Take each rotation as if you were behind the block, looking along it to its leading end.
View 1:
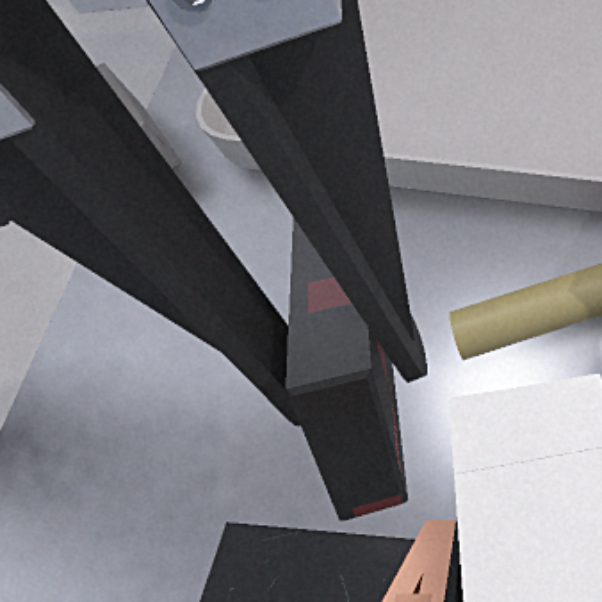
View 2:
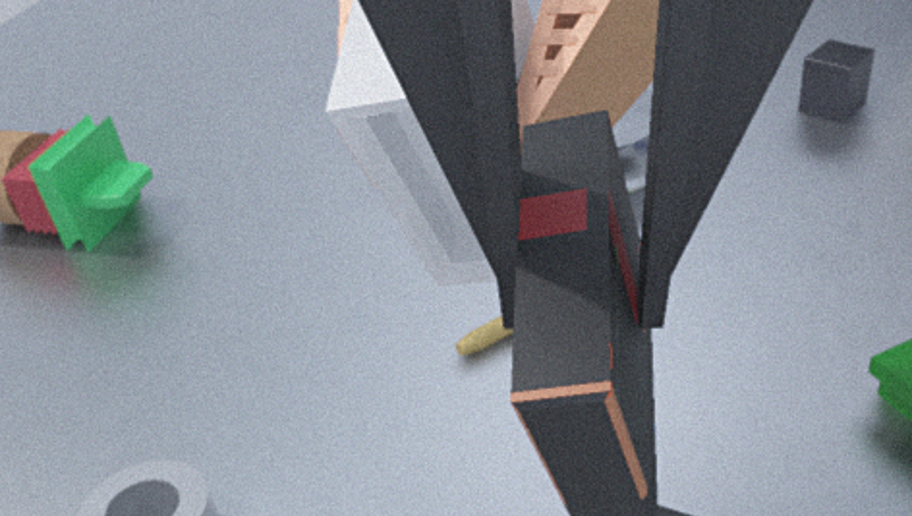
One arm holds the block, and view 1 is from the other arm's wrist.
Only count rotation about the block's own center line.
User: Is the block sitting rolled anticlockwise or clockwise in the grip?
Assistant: Anticlockwise
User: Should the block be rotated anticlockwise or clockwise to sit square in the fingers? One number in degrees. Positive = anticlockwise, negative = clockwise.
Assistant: -12.4
